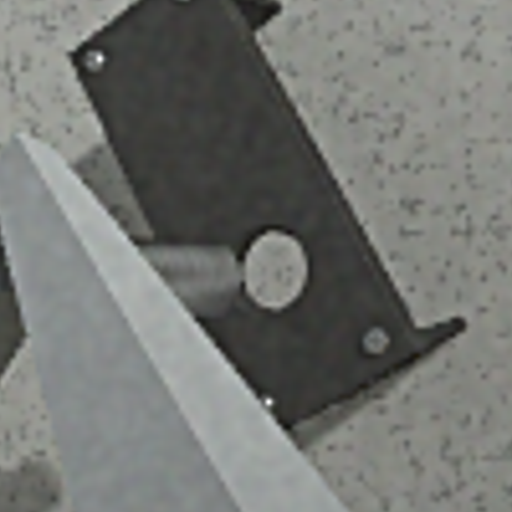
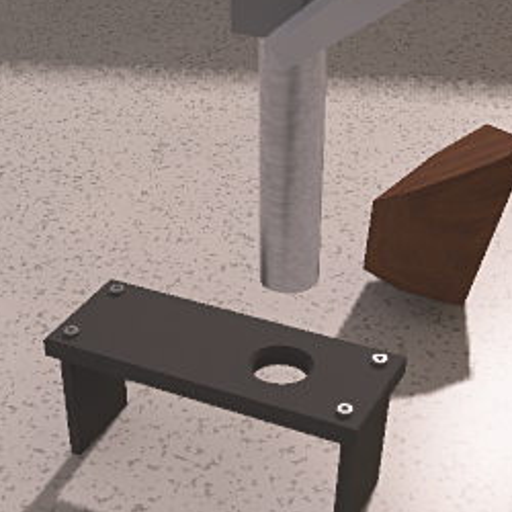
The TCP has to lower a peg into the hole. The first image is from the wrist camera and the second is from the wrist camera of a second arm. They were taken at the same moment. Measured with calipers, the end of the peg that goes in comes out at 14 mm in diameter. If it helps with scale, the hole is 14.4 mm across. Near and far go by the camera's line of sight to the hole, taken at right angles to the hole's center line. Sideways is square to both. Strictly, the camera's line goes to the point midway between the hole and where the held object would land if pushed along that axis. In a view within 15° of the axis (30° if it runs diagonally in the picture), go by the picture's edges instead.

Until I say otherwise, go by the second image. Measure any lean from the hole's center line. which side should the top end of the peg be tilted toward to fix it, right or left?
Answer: right
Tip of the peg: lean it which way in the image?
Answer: Left
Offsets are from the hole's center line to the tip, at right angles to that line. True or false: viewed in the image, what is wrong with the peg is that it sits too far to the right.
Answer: True
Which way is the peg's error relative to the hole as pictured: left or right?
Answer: Right
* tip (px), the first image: (201, 281)
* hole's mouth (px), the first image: (266, 271)
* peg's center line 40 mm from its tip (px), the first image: (49, 285)
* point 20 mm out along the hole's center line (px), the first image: (211, 276)
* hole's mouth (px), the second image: (280, 364)
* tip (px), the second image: (289, 278)
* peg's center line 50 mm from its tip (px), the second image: (293, 58)
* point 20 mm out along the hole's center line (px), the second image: (284, 294)
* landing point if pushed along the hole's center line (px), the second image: (284, 364)
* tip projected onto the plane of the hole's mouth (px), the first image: (269, 274)
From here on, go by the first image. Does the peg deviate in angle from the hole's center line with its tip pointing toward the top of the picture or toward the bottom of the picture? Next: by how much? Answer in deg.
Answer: down, 1 degree
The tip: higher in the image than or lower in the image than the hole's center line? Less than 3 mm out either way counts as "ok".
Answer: ok
